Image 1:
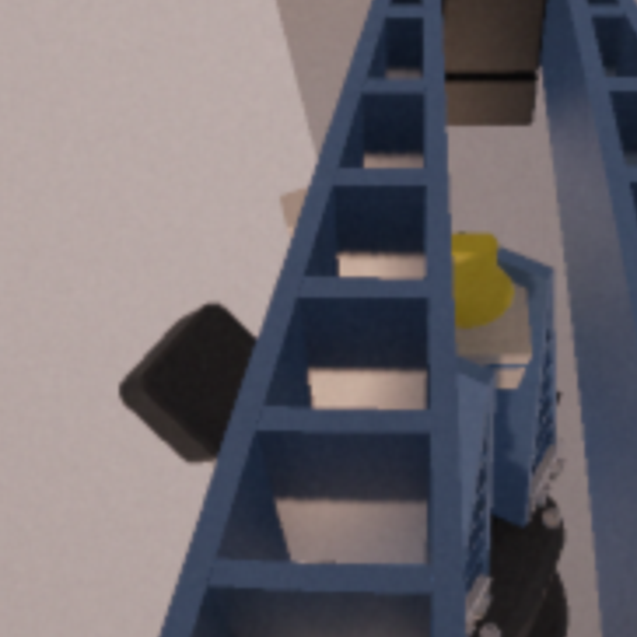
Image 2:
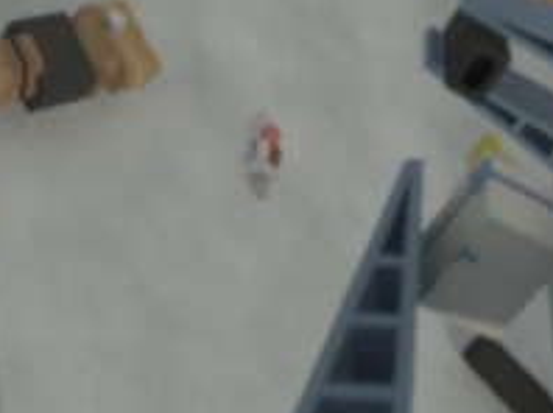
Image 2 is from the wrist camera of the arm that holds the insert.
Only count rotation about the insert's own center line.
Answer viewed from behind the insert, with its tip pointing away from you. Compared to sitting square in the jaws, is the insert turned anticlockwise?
No

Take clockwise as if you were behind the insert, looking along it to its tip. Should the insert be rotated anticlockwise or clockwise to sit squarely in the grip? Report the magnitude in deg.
Anticlockwise, 29°

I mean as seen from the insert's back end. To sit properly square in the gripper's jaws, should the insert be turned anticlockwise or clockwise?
Anticlockwise

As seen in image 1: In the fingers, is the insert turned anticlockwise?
Yes
